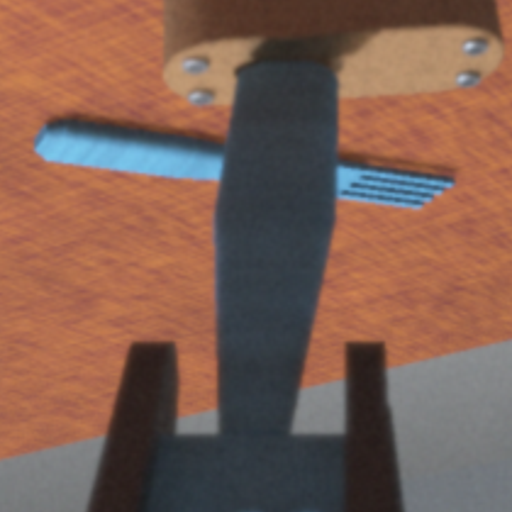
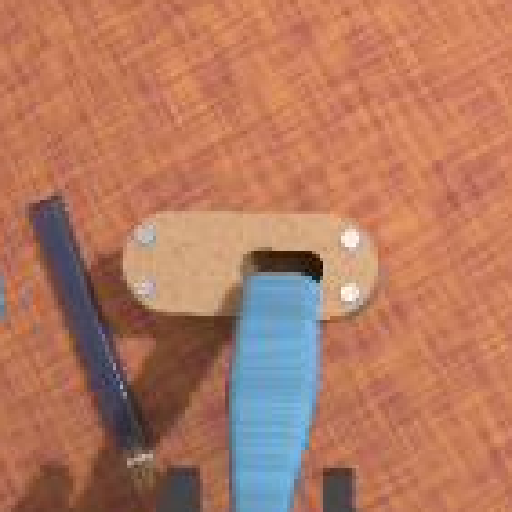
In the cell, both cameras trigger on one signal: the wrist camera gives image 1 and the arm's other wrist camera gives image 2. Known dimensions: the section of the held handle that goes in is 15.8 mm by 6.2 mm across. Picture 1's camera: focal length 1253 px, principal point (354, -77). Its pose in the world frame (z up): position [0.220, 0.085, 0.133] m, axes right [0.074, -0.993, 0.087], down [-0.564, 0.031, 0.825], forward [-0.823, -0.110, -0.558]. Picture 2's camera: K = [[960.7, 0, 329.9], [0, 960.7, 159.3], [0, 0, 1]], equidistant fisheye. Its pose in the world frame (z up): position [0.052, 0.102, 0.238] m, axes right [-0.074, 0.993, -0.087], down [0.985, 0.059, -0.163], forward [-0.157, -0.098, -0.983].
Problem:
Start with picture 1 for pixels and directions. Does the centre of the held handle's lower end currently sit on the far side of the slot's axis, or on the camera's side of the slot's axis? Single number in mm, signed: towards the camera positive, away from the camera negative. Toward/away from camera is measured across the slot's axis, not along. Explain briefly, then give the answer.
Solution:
Leading end at (288, 70), slot at (288, 69)
Gap along the axis ≈ 1.4 mm
Pushed straight in, it lands at (288, 62)
Its miss has a component of 6.9 px towards the camera
Scale that way ≈ 2.97 px/mm
Offset = 6.9 / 2.97 = 2.3 mm
Answer: 2.3
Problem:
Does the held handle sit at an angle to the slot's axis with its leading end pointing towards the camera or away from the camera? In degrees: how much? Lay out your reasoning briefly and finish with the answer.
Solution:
If it were straight, the held handle would be seen about 63° from end-on
It's seen about 30° from end-on
Its back end leans 63 - 30 = 33° towards the camera, so its leading end points away from the camera
Answer: 33° away
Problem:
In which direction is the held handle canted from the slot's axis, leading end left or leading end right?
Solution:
Right
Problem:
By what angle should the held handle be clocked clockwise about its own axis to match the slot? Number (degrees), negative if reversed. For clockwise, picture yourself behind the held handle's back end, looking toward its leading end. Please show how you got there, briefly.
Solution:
Across its leading end, its midline runs from (258, 70) to (319, 70)
Matched to the slot, that would run from (258, 70) to (319, 70)
So it's rolled about 0°
Answer: 0
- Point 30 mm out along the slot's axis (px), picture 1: (300, 254)
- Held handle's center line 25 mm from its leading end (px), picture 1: (280, 162)
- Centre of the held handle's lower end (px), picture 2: (280, 279)
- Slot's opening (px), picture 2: (281, 268)
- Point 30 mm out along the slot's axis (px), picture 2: (258, 260)
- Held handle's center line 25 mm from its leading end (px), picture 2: (274, 348)
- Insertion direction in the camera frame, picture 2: [0.09, 0.16, 0.98]
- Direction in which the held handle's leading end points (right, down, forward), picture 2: [0.00, -0.40, 0.92]
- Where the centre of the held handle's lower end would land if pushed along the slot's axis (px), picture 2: (281, 280)
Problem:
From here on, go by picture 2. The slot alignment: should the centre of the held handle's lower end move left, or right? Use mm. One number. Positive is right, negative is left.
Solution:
0.0
